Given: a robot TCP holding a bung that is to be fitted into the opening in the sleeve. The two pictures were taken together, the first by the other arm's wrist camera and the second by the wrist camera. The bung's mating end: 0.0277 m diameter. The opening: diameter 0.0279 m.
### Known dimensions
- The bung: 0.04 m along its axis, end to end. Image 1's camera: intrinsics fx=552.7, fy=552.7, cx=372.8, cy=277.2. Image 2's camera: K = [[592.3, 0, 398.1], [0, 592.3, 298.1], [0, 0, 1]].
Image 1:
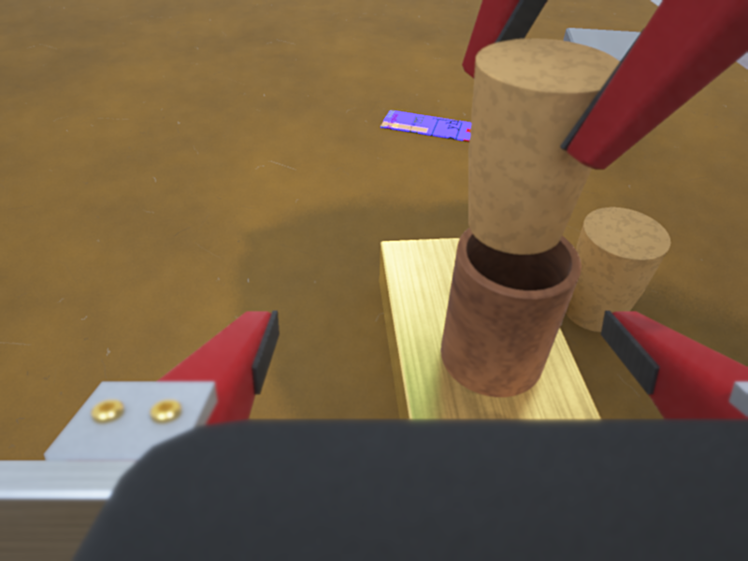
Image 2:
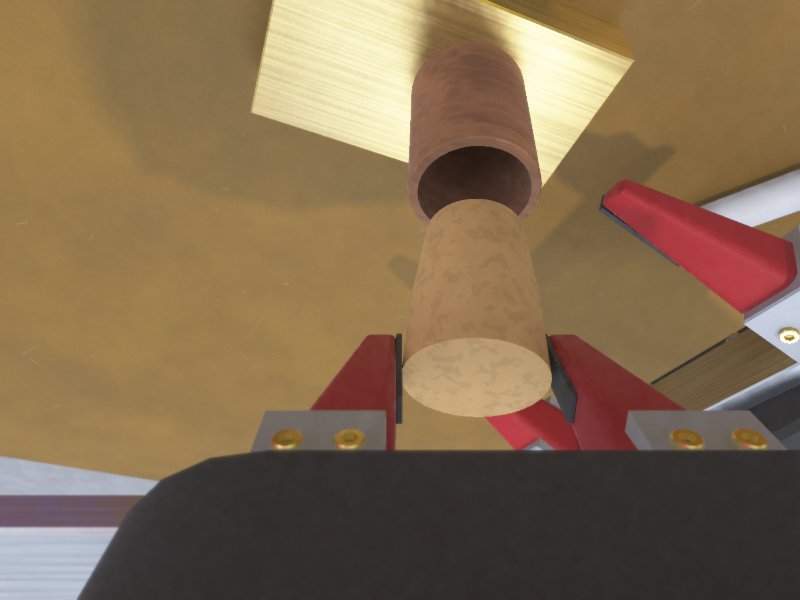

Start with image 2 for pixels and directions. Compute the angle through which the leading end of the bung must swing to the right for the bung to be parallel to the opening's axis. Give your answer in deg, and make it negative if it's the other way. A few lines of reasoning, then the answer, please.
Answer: Leading end at (474, 235)
30 mm back along its center line: (475, 337)
If it were straight, that would be at (481, 337)
The difference has a component of 6.2 px to the left
At about 4.86 px/mm, that's 6.2 / 4.86 = 1.3 mm
Its tail end leans asin(1.3 / 30) = 2° that way, so its leading end points to the right
=> -2
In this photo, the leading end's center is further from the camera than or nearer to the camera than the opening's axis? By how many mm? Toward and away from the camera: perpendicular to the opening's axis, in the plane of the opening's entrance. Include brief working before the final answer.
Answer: Image 2: leading end at (474, 235), opening at (474, 192)
Image 1: leading end at (514, 225), opening at (518, 253)
Let g be the gap along the axis, d the offset away from image 2's camera, and s the offset to the right in image 2
s ≈ -0.6 mm
In image 2 it looks 10.0 mm out along the axis: 0.66 g + 0.76 d = 10.0
In image 1 it looks 6.7 mm out along the axis: 0.77 g - 0.51 d - 0.37 s = 6.7
Solving: g = 10.9 mm, d = 3.7 mm
=> Further, 3.7 mm
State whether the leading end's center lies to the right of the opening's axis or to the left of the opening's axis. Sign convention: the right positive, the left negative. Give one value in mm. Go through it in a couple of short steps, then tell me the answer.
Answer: Leading end at (474, 235), opening at (474, 192)
Gap along the axis ≈ 10.9 mm
Pushed straight in, it lands at (472, 204)
Its miss has a component of 2.3 px to the left
Scale that way ≈ 4.06 px/mm
Offset = 2.3 / 4.06 = 0.6 mm
=> -0.6
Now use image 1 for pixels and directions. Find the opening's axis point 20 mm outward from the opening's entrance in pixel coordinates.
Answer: (535, 191)
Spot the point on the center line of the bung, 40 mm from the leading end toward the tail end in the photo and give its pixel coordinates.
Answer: (548, 65)
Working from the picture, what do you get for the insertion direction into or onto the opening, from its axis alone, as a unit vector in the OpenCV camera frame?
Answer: [-0.02, 0.72, 0.69]
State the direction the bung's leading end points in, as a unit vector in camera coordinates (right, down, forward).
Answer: [0.00, 0.75, 0.66]
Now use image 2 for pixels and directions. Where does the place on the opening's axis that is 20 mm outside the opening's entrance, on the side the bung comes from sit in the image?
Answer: (478, 251)
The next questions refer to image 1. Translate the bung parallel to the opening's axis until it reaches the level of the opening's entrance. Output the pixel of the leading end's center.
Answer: (506, 257)
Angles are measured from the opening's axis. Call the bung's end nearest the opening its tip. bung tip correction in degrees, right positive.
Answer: -2
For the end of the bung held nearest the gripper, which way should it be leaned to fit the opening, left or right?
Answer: right
